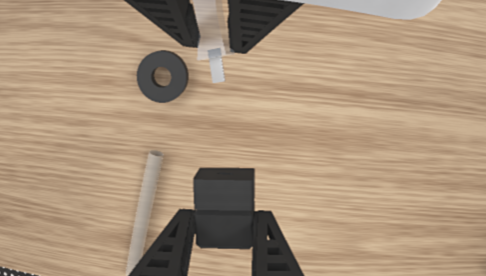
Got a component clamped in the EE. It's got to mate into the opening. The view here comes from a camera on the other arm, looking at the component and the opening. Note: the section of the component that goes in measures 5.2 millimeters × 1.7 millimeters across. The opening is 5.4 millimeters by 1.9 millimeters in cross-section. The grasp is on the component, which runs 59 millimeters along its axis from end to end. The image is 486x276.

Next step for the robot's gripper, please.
Swing the component's rear end 9° right and 3° towards the camera, pivoting on its tip. Roll it 26° counterclockwise, as seen from its rear end. Move the component 1 mm right and 17 mm towards the camera. Then guide it straight in.
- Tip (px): [219, 82]
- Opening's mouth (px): [225, 173]
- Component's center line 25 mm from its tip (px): [209, 12]
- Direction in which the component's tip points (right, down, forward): [0.15, 0.98, 0.15]
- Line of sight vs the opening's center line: 75°
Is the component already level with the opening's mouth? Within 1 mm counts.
No
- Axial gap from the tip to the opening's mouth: 28 mm
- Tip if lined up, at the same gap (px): [224, 85]
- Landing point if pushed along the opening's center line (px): [220, 161]
